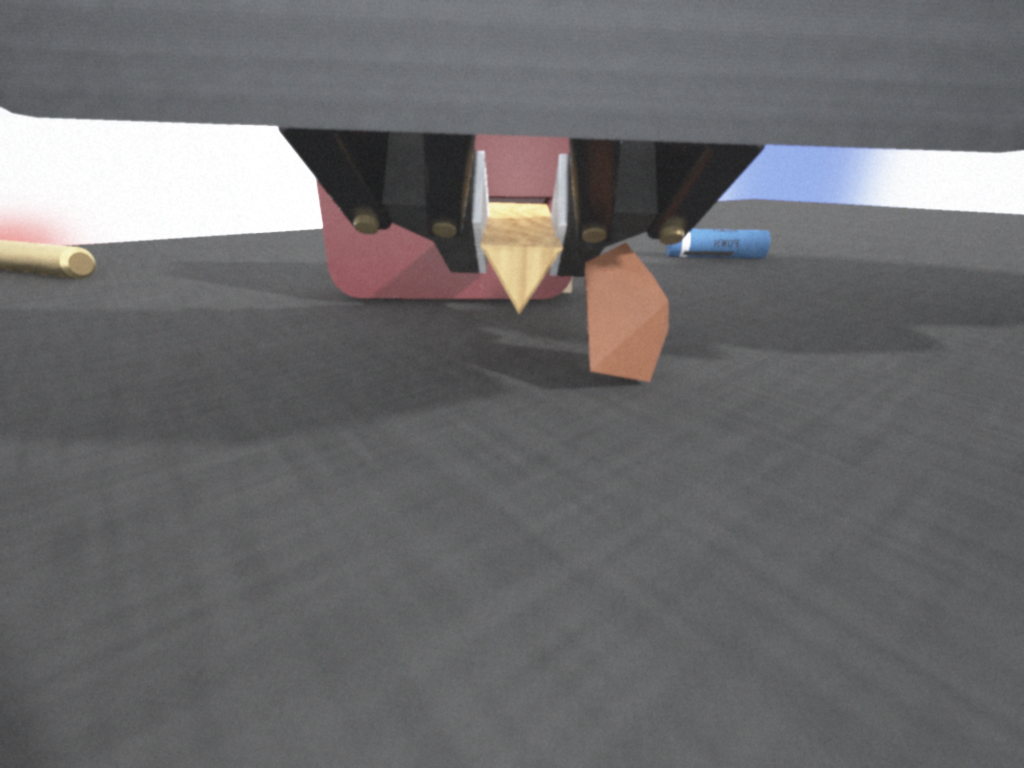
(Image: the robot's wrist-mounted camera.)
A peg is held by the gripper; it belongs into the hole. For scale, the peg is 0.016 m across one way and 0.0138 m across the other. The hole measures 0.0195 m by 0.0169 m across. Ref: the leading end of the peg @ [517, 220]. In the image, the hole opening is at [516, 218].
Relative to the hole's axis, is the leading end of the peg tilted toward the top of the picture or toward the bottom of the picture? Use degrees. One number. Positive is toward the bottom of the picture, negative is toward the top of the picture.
-5

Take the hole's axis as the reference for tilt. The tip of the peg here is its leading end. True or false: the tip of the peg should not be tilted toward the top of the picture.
True

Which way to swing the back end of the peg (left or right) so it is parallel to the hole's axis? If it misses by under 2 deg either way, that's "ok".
ok

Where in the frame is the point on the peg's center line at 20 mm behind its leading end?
[518, 236]

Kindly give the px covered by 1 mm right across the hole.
3.4

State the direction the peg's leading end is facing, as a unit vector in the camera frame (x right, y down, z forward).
[-0.02, -0.49, 0.87]

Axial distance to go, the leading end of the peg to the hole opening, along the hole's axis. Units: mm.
Hard to tell when looking along the axis: about 0 to 9 mm. A side view would help.

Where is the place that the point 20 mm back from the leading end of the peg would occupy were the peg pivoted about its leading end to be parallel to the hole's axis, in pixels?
[517, 228]

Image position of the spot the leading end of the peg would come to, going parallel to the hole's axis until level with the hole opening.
[517, 218]

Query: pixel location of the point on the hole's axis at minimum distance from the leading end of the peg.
[516, 221]
